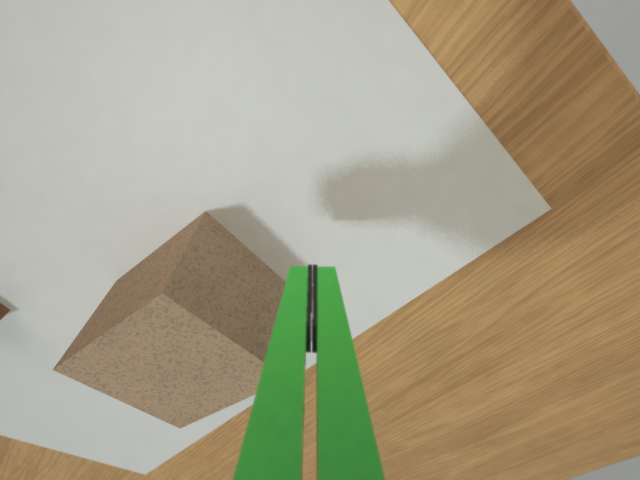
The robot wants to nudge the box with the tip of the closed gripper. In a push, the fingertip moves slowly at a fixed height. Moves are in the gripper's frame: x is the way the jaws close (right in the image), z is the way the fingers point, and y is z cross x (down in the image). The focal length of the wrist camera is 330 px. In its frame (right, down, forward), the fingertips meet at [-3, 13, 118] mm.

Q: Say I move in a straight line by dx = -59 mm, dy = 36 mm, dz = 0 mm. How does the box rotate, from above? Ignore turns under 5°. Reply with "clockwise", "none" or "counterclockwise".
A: counterclockwise
